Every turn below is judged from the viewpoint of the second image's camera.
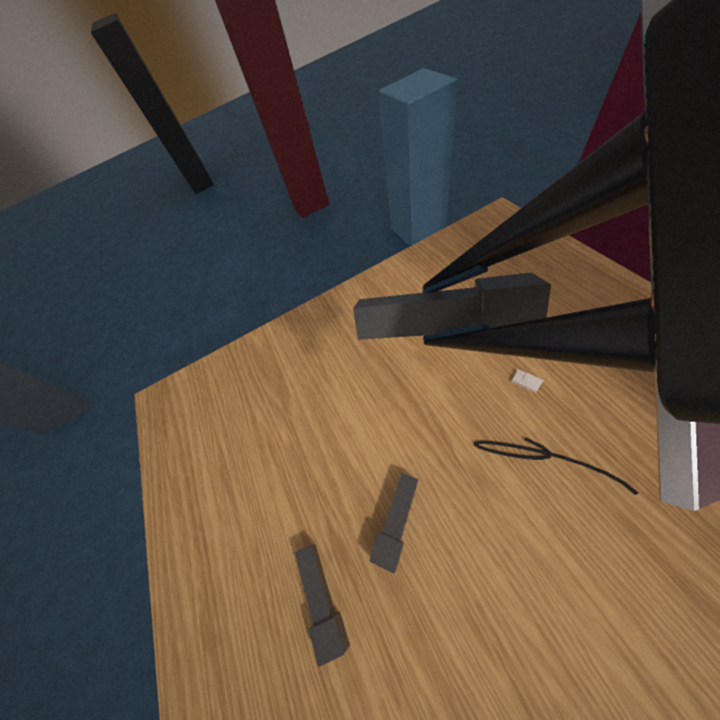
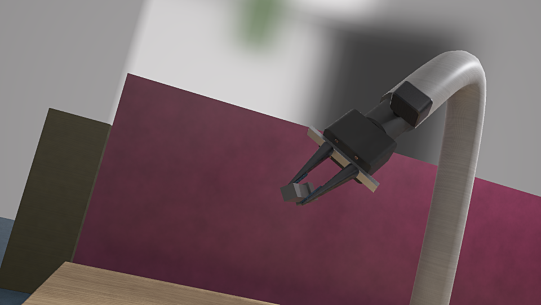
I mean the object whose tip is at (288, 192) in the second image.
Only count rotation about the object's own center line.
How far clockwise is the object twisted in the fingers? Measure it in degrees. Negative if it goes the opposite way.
+29
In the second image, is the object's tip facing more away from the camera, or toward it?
Toward
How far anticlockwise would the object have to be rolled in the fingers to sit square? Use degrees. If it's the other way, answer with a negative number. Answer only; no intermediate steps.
+29
